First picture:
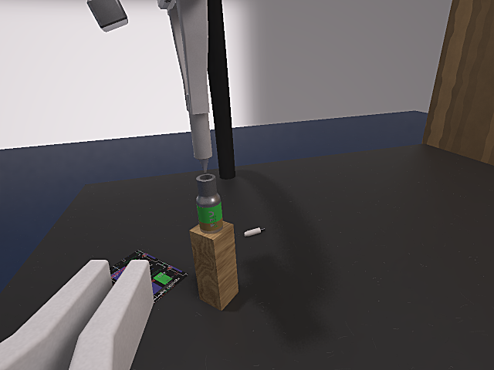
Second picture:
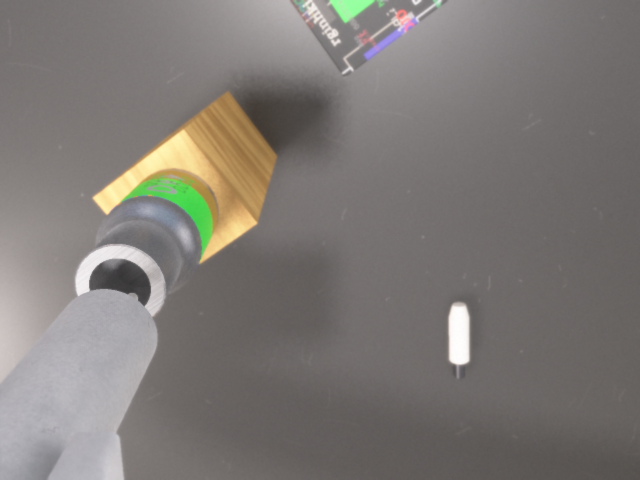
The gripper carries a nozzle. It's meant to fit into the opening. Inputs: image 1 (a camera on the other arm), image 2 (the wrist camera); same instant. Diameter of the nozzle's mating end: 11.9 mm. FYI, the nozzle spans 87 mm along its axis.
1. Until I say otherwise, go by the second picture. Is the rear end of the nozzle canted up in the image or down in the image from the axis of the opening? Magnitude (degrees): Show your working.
Tip at (132, 297)
50 mm back along its center line: (54, 417)
If it were straight, that would be at (54, 417)
The difference has a component of 0.0 px down in the image
At about 5.39 px/mm, that's 0.0 / 5.39 = 0.0 mm
Its rear end leans asin(0.0 / 50) = 0° that way
=> 0°

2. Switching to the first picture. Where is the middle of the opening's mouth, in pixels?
(205, 177)

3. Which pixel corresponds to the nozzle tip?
(205, 172)

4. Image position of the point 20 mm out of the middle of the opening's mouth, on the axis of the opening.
(203, 160)

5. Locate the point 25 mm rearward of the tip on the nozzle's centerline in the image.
(202, 151)

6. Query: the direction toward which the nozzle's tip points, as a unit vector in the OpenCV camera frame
[0.04, 0.91, 0.40]

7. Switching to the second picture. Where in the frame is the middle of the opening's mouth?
(120, 287)

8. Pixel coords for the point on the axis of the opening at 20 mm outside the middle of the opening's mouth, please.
(93, 323)

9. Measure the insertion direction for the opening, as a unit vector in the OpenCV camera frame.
[0.00, -0.31, 0.95]

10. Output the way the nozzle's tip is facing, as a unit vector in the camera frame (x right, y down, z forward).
[0.00, -0.31, 0.95]

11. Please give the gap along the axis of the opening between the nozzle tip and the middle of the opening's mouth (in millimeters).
4.6

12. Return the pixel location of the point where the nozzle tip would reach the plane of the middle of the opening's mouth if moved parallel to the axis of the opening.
(137, 289)

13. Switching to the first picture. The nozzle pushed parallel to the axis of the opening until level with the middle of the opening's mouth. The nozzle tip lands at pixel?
(205, 176)

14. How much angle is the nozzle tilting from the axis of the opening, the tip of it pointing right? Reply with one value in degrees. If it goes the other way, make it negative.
0
